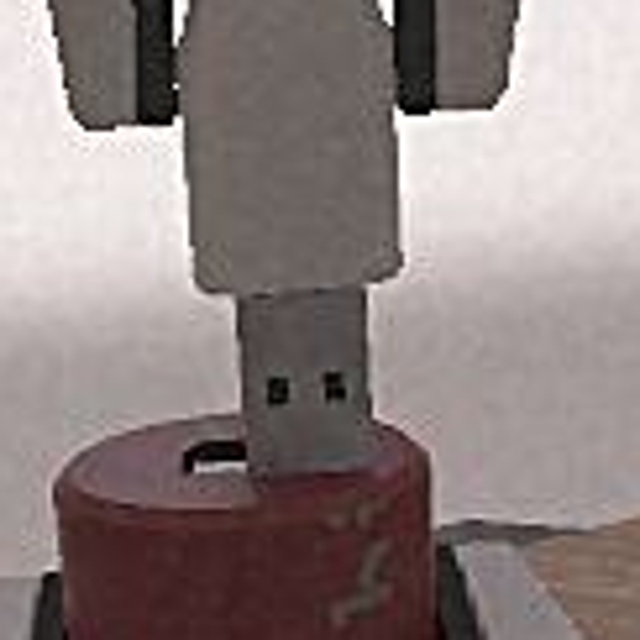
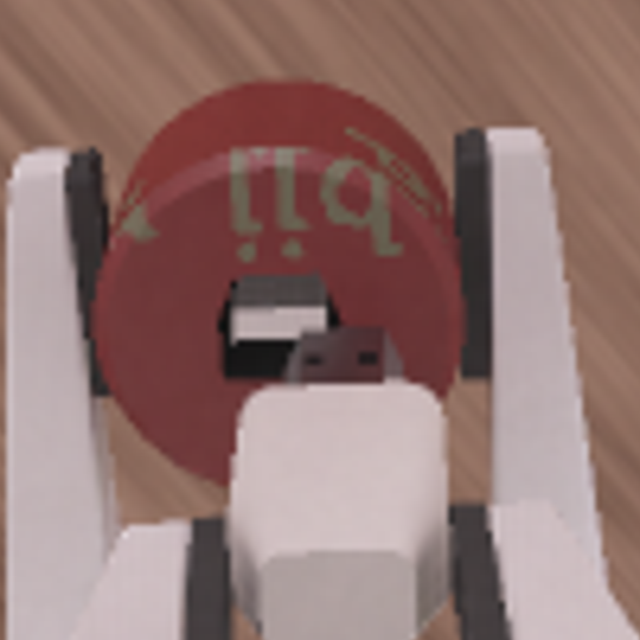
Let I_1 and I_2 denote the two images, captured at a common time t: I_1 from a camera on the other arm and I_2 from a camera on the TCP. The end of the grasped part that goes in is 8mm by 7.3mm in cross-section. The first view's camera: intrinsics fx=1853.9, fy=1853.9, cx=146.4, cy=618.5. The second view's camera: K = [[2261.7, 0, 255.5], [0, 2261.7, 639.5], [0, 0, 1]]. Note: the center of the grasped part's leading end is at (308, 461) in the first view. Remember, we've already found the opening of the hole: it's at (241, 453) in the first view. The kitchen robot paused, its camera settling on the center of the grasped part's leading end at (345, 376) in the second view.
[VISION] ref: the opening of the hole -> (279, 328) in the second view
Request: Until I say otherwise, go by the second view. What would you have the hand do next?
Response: Shift the grasped part 5 mm to the left and 3 mm nearer to the camera. Then push it straight in.
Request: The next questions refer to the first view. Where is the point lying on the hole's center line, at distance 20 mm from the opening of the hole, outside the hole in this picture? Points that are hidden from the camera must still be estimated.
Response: (220, 148)
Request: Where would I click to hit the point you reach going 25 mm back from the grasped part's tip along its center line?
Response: (283, 61)
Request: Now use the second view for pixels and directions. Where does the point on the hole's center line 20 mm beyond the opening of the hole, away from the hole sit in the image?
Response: (269, 453)
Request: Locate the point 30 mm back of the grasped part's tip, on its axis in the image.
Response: (338, 587)
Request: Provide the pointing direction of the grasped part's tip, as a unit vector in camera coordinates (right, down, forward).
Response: [0.05, -0.50, 0.87]
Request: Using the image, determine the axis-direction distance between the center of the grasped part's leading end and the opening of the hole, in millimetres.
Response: 0 mm
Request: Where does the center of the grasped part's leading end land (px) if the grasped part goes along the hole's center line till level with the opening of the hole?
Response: (345, 375)
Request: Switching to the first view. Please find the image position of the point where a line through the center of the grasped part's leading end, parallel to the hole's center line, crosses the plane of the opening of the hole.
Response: (308, 464)
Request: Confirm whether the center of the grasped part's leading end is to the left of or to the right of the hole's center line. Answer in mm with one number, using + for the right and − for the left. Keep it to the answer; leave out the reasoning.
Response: 4
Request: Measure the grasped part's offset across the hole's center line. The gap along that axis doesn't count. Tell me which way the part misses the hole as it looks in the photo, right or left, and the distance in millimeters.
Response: Right, 4 millimeters
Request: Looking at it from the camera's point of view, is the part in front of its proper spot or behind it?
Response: front
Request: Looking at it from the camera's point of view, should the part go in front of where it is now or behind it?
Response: behind
